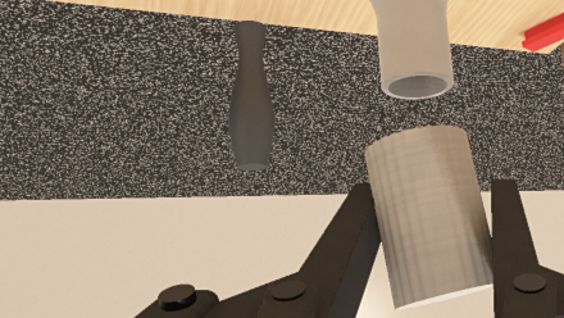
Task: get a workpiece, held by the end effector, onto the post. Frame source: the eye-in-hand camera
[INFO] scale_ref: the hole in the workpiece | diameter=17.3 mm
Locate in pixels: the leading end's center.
[416, 144]
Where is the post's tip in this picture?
[418, 87]
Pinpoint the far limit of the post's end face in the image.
[419, 99]
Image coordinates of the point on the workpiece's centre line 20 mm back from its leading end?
[436, 238]
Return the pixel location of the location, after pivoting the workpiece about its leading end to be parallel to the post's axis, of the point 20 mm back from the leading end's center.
[424, 240]
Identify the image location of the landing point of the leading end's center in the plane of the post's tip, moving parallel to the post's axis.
[409, 66]
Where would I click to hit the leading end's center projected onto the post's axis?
[424, 159]
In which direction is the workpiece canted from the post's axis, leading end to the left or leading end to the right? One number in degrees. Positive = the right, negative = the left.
-7
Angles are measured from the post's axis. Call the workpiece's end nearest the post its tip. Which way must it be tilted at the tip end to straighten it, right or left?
right
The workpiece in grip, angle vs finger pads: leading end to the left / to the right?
left
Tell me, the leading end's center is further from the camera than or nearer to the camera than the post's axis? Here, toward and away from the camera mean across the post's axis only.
nearer
